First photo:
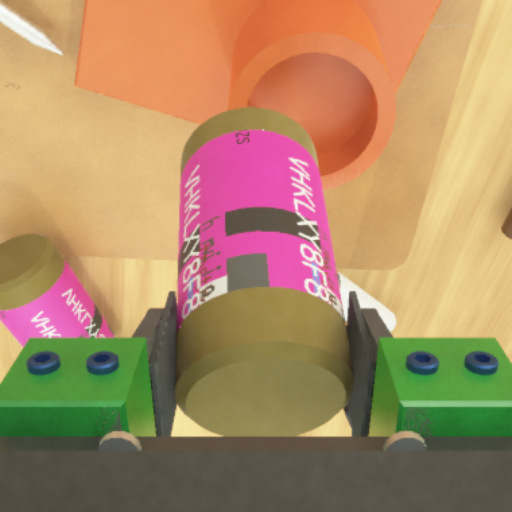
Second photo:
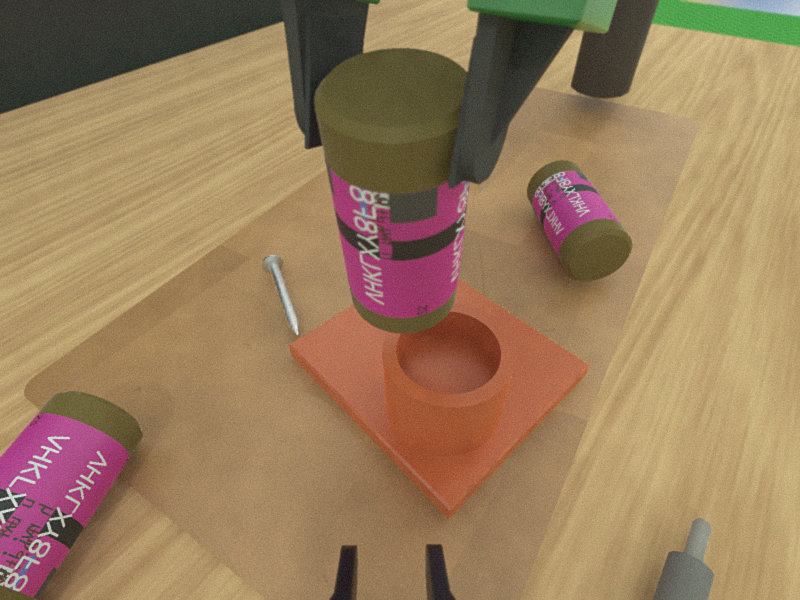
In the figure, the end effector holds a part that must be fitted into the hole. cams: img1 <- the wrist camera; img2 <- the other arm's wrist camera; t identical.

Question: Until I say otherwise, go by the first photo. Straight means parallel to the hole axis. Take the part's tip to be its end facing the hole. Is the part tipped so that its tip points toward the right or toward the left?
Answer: Its tip points toward the left.

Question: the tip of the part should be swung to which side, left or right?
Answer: right

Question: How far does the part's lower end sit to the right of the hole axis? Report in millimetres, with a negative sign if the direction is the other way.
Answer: -16.5

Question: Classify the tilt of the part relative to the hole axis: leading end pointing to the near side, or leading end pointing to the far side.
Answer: Near side

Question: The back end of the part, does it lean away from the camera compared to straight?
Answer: Yes

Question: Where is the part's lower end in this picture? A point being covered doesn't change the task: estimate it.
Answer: (248, 161)

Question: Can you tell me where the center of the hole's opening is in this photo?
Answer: (311, 119)

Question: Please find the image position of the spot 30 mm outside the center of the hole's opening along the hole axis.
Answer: (318, 181)

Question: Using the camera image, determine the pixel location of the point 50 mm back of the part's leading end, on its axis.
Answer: (260, 322)

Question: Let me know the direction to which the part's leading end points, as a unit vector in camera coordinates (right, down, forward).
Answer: [-0.06, -0.81, 0.59]

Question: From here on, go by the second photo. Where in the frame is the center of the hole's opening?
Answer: (448, 349)

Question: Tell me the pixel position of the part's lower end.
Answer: (403, 292)

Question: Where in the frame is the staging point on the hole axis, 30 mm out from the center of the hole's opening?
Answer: (454, 285)

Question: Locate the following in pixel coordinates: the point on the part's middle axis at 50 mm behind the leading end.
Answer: (399, 162)

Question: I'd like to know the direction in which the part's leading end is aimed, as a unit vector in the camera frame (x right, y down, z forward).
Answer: [0.03, 0.59, 0.81]

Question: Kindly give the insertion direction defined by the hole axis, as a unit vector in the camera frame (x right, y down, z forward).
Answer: [0.02, 0.70, 0.71]

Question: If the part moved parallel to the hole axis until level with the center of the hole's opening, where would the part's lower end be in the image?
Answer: (404, 333)

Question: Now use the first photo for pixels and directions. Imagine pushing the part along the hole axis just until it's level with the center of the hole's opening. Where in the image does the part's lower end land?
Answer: (249, 122)

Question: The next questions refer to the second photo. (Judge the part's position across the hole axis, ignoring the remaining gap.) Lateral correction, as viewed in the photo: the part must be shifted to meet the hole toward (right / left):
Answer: Right

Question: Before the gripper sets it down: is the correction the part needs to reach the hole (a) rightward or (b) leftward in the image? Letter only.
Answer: a

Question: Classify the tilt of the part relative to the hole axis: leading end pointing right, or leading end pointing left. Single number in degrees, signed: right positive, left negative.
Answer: 0
